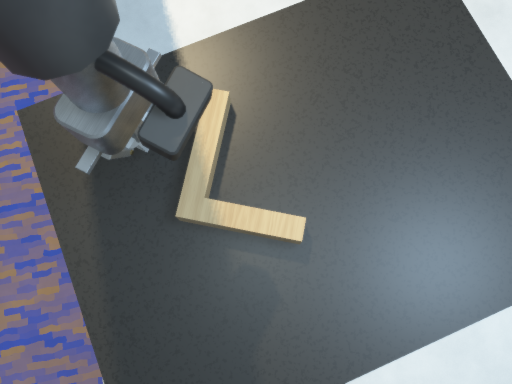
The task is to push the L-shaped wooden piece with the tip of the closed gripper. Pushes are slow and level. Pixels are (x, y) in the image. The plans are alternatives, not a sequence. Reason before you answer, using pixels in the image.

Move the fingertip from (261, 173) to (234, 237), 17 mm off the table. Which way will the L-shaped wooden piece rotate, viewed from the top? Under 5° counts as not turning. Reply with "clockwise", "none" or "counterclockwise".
Center of mass: (224, 182)
Looking along the push, its line passes 30 mm left of the center of mass.
Pushing on the left turns it clockwise.
Answer: clockwise

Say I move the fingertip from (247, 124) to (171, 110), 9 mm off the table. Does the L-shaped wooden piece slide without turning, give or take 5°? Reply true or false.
Center of mass: (224, 182)
Looking along the push, its line passes 64 mm right of the center of mass.
Pushing on the right turns it counterclockwise.
Answer: false

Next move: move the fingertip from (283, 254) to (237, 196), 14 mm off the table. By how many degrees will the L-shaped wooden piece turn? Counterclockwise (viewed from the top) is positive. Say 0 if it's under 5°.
Center of mass: (224, 182)
Looking along the push, its line passes 1 mm right of the center of mass.
The fingertip meets that side 50° from head-on, so it slides along it, and the force ends up right of the center of mass.
That turns it counterclockwise.
Answer: 15
